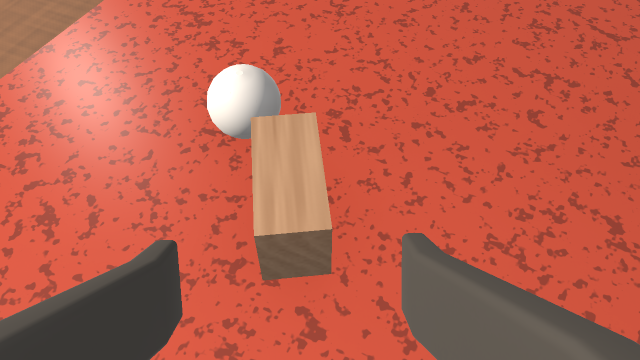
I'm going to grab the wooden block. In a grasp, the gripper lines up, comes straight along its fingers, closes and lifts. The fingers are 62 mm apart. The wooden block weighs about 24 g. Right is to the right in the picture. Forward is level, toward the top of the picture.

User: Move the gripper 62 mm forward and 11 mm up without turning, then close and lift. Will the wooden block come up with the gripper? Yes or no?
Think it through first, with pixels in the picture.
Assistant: Open fingertips: [203, 97] and [386, 93]
Their height above the table: 50 mm
Way in: clear.
Between the pads: nothing. They close 15 mm to the side of it.
Answer: No
